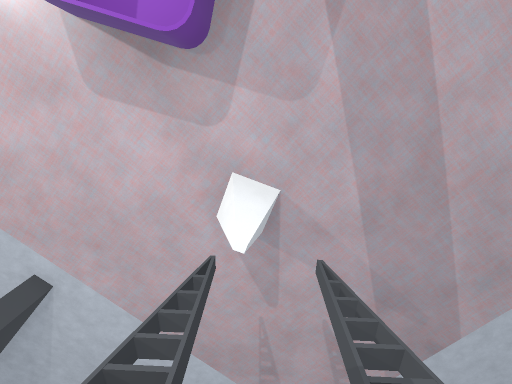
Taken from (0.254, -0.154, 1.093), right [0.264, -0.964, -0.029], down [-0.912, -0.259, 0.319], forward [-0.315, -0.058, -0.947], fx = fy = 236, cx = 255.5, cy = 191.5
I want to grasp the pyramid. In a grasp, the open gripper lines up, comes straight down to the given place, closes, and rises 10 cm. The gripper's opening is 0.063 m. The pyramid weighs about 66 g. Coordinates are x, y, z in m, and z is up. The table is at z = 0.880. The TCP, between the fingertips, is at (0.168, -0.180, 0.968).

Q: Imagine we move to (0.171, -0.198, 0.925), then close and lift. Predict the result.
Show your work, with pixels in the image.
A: Open fingertips: (248, 232) and (327, 235)
Their height above the table: 0.045 m
Way in: a finger hits the pyramid at (242, 249).
Answer: A finger hits the pyramid on the way in.

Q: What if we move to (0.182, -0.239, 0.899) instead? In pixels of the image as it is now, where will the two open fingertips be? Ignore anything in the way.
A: (297, 219) and (367, 221)

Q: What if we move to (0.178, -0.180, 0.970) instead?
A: (218, 250) and (322, 254)
